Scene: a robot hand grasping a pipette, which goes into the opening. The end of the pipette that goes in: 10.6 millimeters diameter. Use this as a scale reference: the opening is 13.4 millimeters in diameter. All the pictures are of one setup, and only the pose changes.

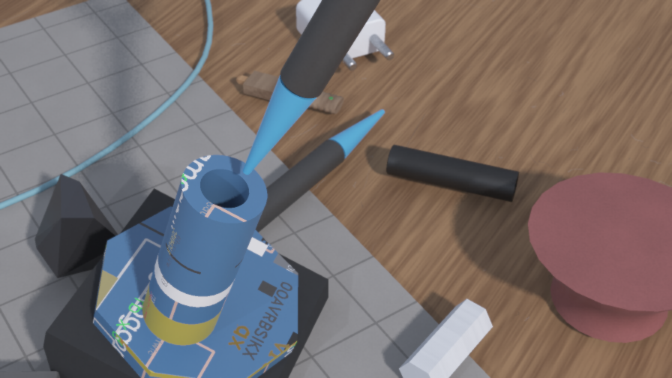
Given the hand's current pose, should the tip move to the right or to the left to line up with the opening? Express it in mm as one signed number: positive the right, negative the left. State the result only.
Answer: -4
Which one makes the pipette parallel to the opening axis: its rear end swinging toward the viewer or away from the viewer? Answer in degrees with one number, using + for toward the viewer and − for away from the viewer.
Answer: +5
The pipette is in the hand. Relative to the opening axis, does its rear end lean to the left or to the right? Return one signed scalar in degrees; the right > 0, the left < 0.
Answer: +8
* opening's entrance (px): (224, 188)

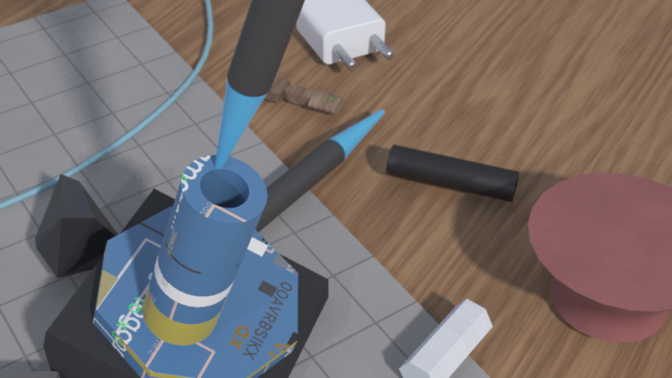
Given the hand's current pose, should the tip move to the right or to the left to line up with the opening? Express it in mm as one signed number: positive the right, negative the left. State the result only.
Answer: +4
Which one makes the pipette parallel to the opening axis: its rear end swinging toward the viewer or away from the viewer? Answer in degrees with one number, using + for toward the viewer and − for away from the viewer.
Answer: -1
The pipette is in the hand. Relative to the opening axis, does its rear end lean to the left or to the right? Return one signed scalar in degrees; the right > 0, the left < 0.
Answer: +1
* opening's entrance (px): (224, 188)

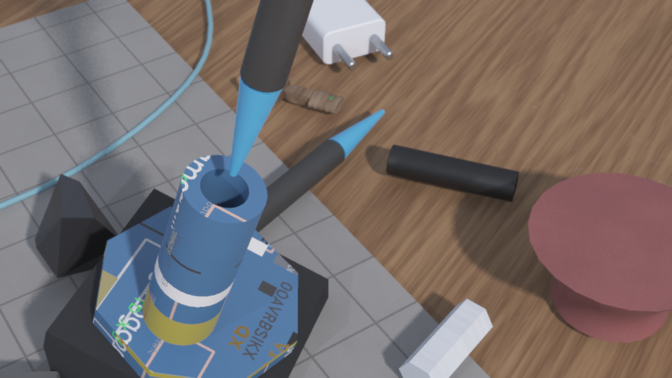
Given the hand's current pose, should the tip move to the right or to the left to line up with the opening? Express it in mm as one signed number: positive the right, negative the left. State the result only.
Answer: -1
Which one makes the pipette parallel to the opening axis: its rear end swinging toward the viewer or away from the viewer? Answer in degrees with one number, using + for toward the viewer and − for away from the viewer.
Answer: +3
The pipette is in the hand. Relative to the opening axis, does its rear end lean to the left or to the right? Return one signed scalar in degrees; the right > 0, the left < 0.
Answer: -2
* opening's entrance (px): (224, 188)

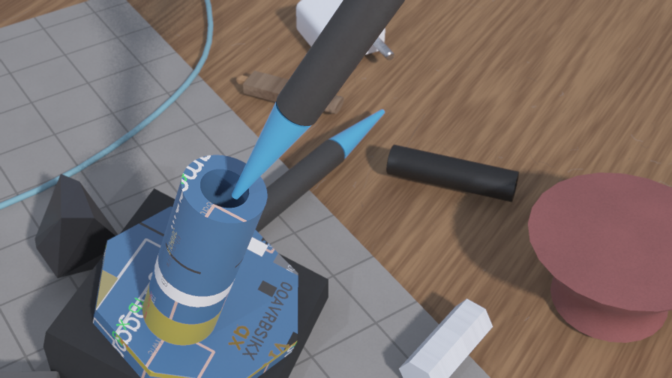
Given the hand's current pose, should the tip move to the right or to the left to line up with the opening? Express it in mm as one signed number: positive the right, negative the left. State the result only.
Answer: -3
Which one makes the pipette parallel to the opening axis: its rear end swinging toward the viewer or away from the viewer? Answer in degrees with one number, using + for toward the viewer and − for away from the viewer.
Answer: +8
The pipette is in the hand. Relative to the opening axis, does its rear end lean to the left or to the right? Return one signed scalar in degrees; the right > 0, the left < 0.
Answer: +11
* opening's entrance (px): (224, 188)

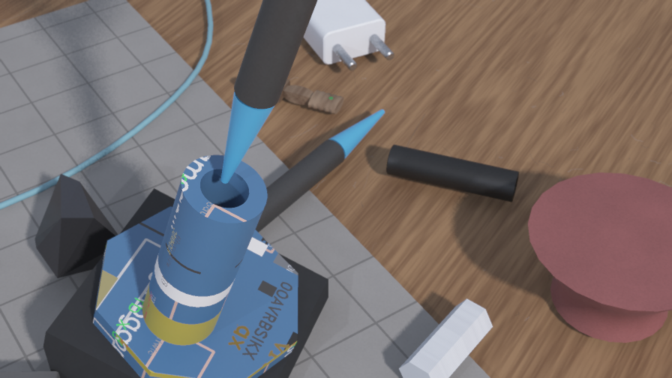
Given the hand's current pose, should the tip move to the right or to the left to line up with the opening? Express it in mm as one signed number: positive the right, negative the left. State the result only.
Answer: +1
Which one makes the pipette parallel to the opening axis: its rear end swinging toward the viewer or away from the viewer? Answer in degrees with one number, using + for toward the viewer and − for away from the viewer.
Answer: 0
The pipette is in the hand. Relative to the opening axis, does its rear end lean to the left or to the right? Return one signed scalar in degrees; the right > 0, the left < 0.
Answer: 0
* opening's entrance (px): (224, 188)

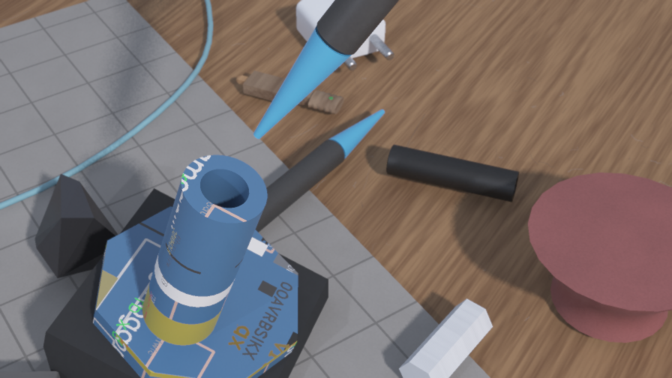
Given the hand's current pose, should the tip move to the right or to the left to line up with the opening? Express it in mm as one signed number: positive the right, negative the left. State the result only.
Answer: -3
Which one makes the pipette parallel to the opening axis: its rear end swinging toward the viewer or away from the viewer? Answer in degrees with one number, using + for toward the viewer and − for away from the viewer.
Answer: +13
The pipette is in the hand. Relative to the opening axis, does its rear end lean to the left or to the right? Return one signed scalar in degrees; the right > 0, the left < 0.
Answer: +16
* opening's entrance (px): (224, 188)

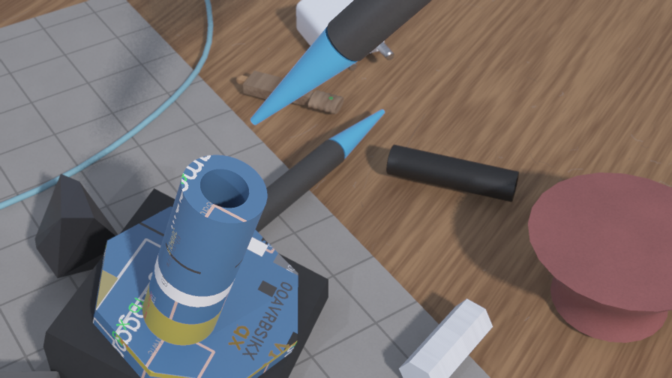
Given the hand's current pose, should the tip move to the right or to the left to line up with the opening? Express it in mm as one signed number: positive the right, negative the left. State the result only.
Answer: -1
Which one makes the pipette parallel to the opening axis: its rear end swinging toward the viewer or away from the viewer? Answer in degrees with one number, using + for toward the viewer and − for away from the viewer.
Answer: +6
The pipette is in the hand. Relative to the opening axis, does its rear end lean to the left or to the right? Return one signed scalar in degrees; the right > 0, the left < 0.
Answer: +23
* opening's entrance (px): (224, 188)

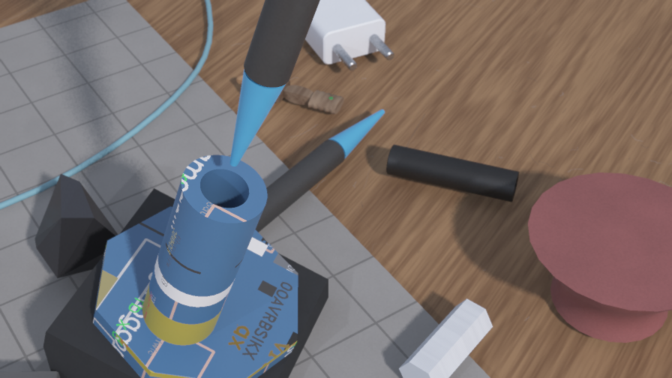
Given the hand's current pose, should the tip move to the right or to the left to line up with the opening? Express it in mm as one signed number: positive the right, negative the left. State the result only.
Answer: 0
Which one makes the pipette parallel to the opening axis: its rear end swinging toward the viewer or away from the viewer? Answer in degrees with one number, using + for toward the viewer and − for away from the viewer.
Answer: 0
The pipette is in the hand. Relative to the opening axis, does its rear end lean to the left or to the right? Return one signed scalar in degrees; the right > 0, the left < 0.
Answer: 0
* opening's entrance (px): (224, 188)
